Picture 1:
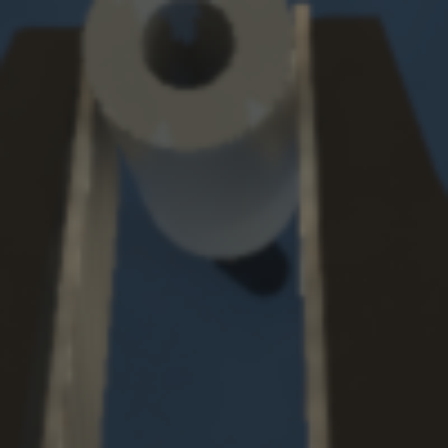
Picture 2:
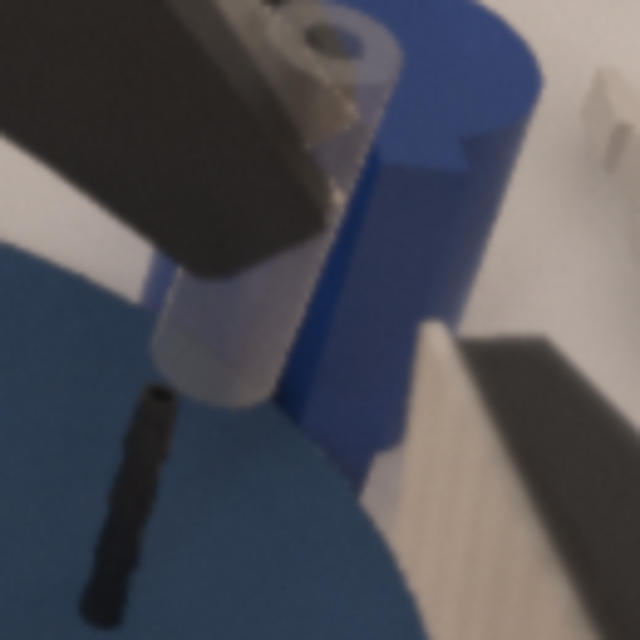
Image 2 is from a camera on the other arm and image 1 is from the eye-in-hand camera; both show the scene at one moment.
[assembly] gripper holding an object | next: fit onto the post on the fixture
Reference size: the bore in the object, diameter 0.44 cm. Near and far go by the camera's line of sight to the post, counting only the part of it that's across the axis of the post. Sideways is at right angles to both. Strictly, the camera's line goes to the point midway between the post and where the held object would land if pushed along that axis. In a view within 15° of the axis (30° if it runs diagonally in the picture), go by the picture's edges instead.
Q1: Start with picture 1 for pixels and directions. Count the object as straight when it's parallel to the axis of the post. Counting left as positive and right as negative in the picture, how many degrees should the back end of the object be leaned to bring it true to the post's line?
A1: 3°
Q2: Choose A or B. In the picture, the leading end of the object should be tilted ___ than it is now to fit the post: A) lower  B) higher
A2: B
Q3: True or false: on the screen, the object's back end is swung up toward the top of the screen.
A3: True
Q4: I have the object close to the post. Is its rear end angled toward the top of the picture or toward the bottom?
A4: Top
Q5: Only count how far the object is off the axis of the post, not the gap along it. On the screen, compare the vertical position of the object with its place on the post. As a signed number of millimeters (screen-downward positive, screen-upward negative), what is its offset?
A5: -3.2 mm
